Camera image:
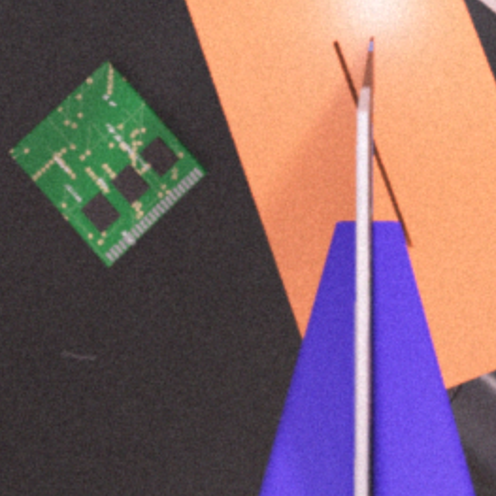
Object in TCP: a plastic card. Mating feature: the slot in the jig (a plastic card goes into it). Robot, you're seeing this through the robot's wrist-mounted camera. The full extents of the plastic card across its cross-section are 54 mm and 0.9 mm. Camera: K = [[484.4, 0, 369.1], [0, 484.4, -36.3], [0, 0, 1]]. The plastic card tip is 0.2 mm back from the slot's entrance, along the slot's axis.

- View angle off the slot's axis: 16°
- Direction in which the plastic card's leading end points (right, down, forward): [0.01, 0.08, 1.00]
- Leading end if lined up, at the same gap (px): (372, 143)
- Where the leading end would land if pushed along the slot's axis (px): (372, 142)
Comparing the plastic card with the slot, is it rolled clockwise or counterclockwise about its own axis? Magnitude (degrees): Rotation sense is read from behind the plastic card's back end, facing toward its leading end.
21° clockwise
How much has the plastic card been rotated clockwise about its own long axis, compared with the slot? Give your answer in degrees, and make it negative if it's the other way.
21
